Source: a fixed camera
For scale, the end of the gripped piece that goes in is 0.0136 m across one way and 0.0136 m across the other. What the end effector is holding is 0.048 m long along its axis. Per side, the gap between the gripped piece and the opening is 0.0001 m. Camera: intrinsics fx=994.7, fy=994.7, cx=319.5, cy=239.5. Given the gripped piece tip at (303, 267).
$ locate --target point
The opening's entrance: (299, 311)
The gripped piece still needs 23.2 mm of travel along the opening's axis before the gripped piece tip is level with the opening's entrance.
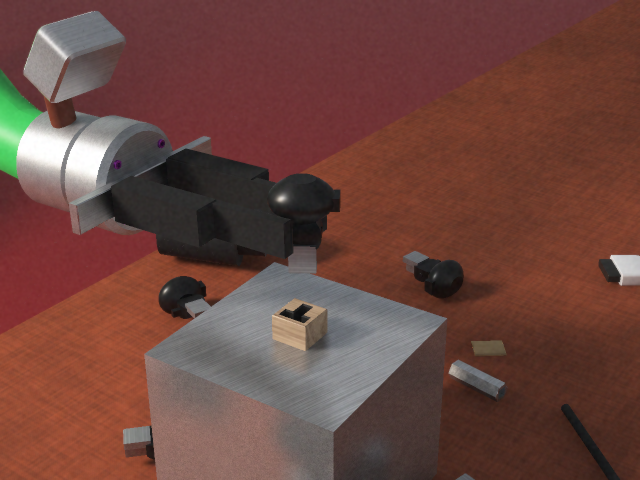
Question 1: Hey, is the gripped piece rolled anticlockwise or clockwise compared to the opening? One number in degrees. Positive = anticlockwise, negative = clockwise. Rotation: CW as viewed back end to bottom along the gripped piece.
29
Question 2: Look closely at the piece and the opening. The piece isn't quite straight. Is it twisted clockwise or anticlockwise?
anticlockwise
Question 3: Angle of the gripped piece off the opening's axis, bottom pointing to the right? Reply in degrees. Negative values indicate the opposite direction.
1
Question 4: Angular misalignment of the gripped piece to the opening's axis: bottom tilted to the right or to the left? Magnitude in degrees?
right, 1 degree
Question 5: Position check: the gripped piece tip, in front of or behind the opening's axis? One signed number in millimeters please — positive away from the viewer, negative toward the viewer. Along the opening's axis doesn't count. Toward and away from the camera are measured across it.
4.8
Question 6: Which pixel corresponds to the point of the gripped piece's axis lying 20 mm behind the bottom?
(302, 231)
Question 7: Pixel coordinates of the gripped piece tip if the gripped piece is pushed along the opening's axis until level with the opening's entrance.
(304, 306)
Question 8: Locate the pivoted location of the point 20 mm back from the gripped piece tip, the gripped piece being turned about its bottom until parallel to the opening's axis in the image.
(303, 231)
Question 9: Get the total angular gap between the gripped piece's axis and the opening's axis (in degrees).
1 degree
